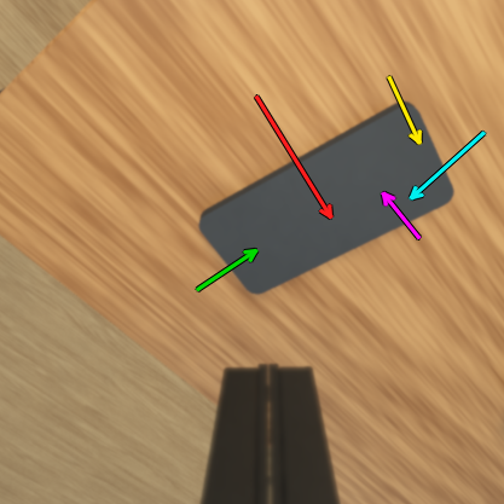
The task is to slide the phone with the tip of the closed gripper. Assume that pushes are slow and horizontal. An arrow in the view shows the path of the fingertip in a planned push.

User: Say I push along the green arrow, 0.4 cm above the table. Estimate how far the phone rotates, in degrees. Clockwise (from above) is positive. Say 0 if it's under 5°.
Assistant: 0
